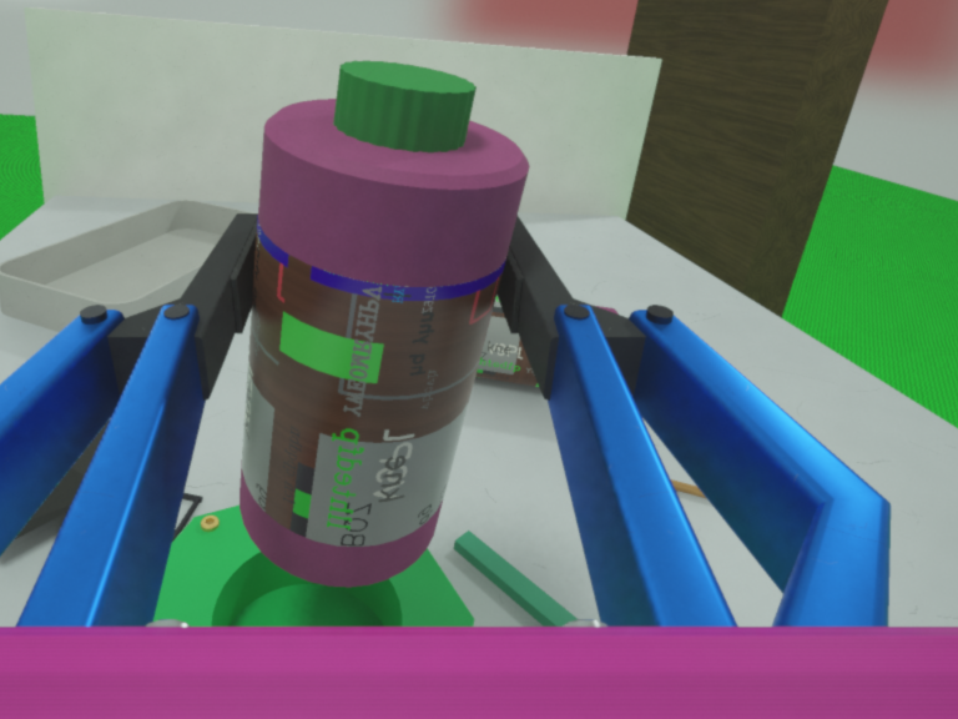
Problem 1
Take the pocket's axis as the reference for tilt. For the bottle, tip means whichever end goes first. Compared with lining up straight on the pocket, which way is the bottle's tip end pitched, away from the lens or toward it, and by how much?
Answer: Away from the lens, 5.3°

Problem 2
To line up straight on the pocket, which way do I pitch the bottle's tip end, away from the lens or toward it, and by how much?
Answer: Toward the lens, 5.3°

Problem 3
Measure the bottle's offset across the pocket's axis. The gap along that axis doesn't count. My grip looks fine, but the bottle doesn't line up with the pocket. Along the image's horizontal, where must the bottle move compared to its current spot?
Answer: To the left of it.

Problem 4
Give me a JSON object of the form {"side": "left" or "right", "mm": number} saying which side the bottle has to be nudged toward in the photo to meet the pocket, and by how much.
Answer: {"side": "left", "mm": 7.0}

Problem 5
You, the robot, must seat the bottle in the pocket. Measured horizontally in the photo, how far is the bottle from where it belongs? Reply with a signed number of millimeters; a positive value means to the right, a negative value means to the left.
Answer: +7.0 mm

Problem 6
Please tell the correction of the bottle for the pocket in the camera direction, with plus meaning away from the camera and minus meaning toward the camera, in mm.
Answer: -1.0 mm

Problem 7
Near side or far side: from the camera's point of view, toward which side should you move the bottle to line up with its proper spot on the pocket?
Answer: Near side

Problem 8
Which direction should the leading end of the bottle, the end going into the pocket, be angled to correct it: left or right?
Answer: right

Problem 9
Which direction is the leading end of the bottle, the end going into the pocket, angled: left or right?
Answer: left
